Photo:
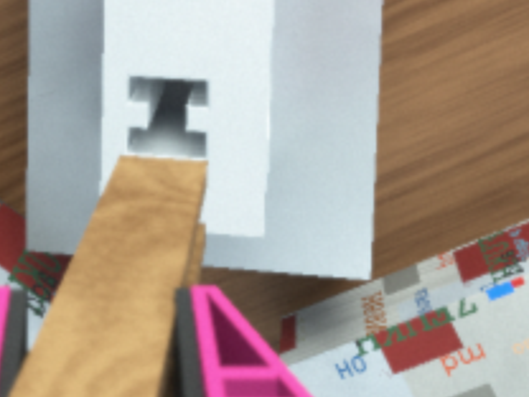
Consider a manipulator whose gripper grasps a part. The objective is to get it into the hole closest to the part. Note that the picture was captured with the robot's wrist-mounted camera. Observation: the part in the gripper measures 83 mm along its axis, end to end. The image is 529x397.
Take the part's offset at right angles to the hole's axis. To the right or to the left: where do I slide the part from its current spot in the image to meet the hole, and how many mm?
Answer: To the left, 4.5 mm
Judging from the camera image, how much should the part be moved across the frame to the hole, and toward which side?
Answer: 4.5 mm toward the left
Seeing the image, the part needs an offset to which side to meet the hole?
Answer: The left
